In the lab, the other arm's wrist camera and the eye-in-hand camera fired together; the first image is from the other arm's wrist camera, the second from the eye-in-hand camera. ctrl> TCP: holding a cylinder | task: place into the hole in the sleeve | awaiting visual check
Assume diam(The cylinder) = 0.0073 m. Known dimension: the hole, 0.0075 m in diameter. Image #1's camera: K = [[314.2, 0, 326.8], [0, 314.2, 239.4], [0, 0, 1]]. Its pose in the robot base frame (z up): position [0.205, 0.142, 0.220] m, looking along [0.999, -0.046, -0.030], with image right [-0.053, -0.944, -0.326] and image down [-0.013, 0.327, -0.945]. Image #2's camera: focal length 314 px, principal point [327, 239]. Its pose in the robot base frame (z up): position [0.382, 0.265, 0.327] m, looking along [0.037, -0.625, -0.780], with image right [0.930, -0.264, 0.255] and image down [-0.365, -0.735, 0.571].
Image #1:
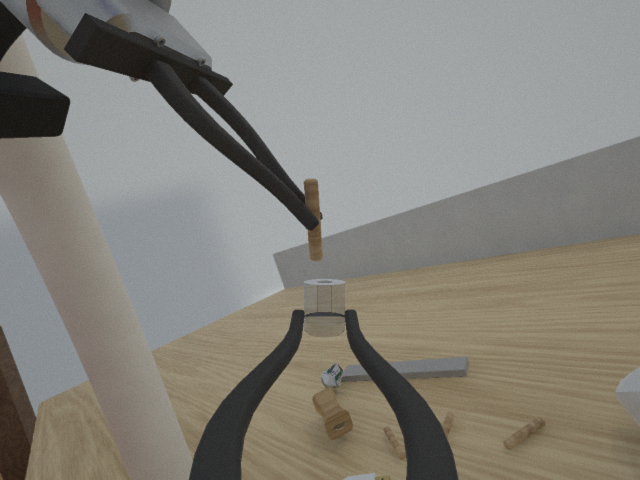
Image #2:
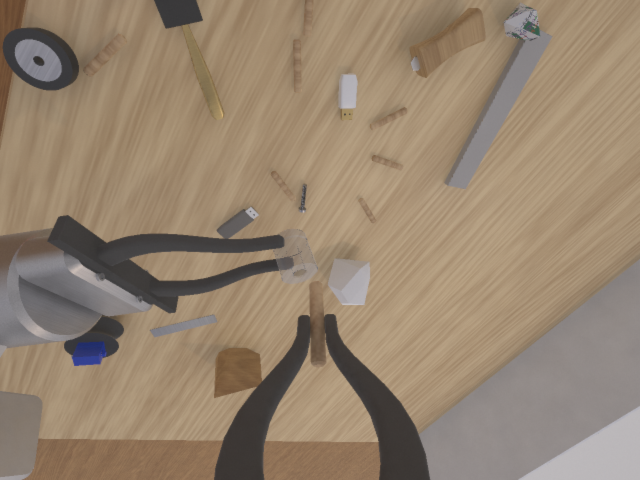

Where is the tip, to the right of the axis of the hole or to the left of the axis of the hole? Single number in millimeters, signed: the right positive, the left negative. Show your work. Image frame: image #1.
Tip at [316, 259], hole at [324, 281]
Gap along the axis ≈ 11.0 mm
Pushed straight in, it lands at [316, 279]
Its miss has a component of 8.3 px to the left
Scale that way ≈ 1.89 px/mm
Offset = 8.3 / 1.89 = 4.4 mm
Answer: -4.4
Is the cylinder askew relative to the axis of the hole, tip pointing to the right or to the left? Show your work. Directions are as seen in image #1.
Tip at [316, 259]
30 mm back along its center line: [312, 204]
If it were straight, that would be at [316, 203]
The difference has a component of 3.8 px to the left
At about 1.91 px/mm, that's 3.8 / 1.91 = 2.0 mm
Its back end leans asin(2.0 / 30) = 4° that way, so its tip points to the right
Answer: right
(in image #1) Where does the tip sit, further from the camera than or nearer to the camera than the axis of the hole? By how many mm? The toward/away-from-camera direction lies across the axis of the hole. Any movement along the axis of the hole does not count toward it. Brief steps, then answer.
Image #1: tip at [316, 259], hole at [324, 281]
Image #2: tip at [315, 282], hole at [300, 273]
Let g be the gap along the axis, d the offset away from image #1's camera, and s the offset to the right in image #1
s ≈ -4.4 mm
In image #1 it looks 11.8 mm out along the axis: 0.99 g + 0.15 d = 11.8
In image #2 it looks 6.4 mm across the axis (right is positive): 1.0 d + 0.06 s = 6.4
Solving: g = 10.9 mm, d = 6.7 mm
Answer: further, 6.7 mm
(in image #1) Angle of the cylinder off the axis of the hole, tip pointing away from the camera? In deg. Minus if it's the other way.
16
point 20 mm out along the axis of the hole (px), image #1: [324, 243]
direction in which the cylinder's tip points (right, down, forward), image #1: [0.06, 0.96, 0.29]
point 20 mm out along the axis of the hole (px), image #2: [310, 305]
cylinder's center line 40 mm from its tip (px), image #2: [318, 359]
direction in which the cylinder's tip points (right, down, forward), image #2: [-0.05, -0.81, 0.58]
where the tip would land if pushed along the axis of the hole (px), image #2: [309, 266]
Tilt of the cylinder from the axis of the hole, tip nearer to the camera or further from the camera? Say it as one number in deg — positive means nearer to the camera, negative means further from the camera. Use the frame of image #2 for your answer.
-3
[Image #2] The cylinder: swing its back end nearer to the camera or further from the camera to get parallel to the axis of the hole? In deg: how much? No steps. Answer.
further, 3°
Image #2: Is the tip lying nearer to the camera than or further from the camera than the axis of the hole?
nearer
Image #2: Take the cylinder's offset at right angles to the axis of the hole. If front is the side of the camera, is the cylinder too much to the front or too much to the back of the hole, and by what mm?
Too much to the front, 4.6 mm.
